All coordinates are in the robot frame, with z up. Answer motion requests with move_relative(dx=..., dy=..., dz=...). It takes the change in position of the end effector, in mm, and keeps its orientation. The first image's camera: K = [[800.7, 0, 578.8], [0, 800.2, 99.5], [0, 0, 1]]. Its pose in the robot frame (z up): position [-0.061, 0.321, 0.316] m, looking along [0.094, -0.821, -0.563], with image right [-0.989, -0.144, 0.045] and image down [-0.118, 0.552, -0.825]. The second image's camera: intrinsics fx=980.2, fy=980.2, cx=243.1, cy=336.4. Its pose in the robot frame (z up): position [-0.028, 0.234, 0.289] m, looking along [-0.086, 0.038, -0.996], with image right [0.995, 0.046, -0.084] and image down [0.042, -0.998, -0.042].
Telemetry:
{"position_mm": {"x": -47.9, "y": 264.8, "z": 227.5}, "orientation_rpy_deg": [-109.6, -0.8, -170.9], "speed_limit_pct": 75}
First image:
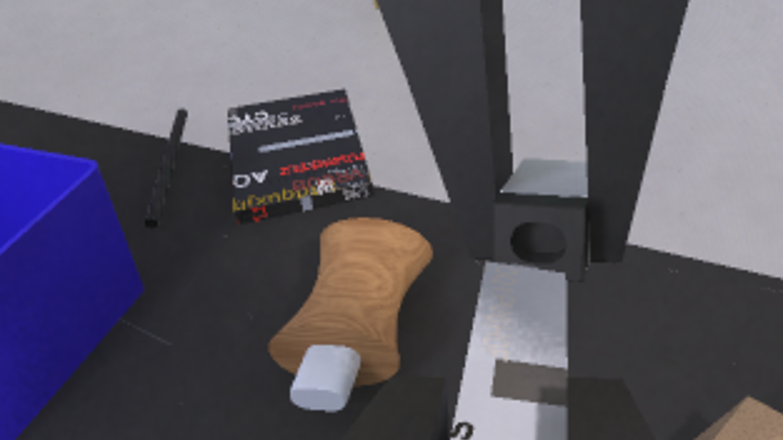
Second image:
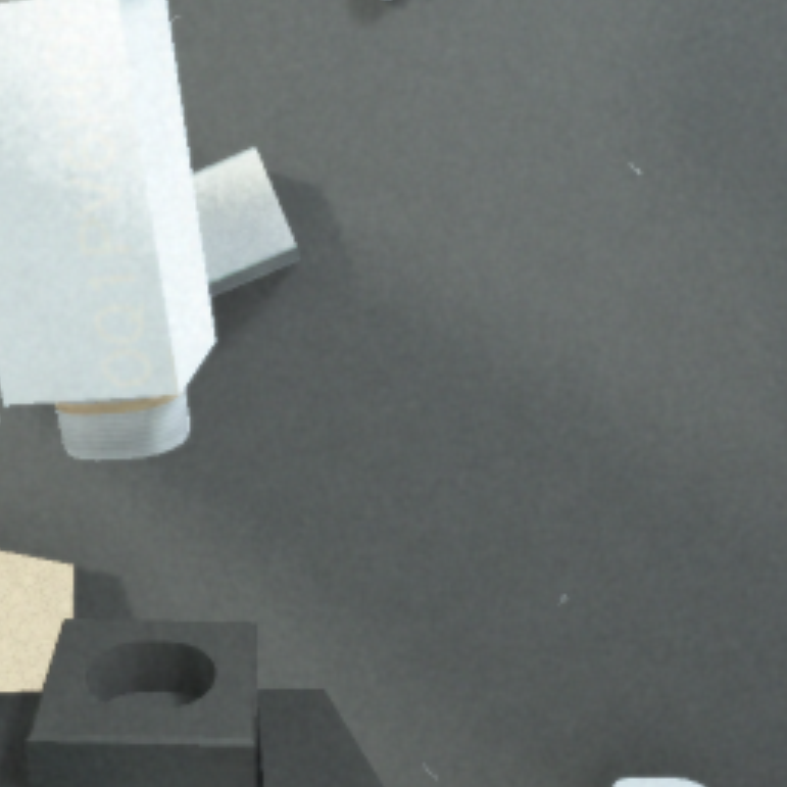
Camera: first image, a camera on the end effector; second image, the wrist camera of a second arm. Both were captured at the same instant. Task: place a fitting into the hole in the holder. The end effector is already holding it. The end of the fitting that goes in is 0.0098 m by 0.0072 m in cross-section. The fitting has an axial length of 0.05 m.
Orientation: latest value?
[-109.6, -0.8, -170.9]
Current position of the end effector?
{"x": -47.9, "y": 264.8, "z": 227.5}
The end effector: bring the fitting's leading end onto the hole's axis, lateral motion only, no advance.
move_relative(dx=0.9, dy=0.7, dz=-1.8)
